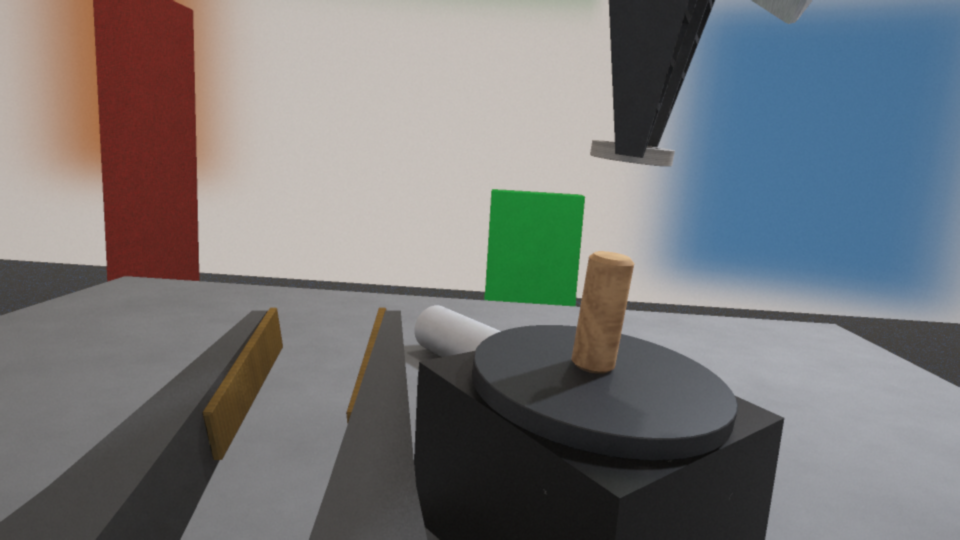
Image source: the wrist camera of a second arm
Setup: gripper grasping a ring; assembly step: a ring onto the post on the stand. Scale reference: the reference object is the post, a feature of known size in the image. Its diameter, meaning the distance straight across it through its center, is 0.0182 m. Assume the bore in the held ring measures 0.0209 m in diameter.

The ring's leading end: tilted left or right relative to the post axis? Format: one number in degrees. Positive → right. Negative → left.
0

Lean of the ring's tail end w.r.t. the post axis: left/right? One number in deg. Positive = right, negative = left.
0

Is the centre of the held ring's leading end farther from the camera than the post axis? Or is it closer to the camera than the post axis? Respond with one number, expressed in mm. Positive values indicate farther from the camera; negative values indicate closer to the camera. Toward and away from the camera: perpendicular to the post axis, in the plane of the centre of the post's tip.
0.5

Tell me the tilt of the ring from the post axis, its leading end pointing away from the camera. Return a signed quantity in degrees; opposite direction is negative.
0

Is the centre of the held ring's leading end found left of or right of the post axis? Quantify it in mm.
0.4 mm right

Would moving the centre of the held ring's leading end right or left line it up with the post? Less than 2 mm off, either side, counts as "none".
none
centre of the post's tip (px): [612, 255]
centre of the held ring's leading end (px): [630, 160]
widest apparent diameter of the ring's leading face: 83 px
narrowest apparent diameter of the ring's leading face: 4 px
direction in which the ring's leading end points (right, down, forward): [-0.12, 0.96, 0.25]
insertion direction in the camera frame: [-0.12, 0.96, 0.25]
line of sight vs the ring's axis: 87°
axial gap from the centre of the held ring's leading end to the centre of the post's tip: 38.0 mm
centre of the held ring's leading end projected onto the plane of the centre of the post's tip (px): [613, 255]
